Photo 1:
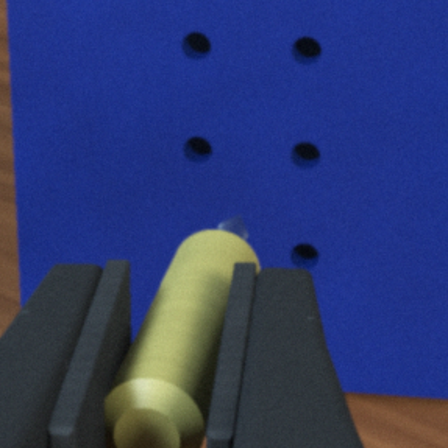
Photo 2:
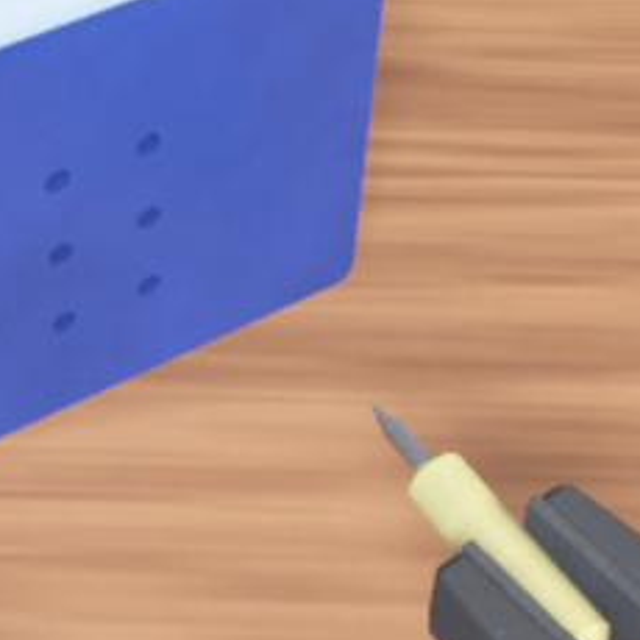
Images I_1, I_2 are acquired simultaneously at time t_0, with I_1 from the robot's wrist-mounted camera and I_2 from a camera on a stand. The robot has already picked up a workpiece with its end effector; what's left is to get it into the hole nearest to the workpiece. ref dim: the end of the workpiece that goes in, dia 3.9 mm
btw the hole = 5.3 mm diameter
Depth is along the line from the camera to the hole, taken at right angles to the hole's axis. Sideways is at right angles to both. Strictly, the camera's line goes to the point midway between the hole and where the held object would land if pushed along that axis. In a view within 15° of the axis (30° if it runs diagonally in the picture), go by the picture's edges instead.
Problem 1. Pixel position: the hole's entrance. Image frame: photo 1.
(306, 51)
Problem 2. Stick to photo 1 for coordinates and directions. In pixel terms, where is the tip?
(239, 215)
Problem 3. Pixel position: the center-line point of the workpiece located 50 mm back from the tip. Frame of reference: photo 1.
(156, 414)
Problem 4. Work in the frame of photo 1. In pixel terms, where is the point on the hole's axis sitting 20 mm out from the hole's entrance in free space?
(291, 86)
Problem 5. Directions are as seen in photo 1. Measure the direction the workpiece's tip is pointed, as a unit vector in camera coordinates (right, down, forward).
[0.14, -0.27, 0.95]
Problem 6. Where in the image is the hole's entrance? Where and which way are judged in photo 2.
(148, 145)
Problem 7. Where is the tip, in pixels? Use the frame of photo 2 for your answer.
(373, 406)
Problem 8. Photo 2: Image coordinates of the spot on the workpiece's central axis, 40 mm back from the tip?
(528, 585)
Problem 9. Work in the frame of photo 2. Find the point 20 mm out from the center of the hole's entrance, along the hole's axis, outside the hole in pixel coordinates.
(204, 209)
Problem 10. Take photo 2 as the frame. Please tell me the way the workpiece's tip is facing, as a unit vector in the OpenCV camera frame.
[-0.52, -0.59, 0.62]
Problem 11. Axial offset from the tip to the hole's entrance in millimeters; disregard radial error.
72.4 mm
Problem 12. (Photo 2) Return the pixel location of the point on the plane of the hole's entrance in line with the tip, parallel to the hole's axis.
(148, 147)
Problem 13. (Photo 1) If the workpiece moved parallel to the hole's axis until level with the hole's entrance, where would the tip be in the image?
(306, 54)
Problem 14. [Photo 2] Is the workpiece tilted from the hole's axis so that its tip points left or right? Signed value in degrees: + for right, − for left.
0
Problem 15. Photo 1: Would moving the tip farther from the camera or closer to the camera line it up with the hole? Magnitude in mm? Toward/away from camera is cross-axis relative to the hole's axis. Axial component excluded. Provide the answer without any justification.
Closer, 0.6 mm
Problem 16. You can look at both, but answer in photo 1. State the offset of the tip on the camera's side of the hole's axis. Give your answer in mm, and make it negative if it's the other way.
-0.6
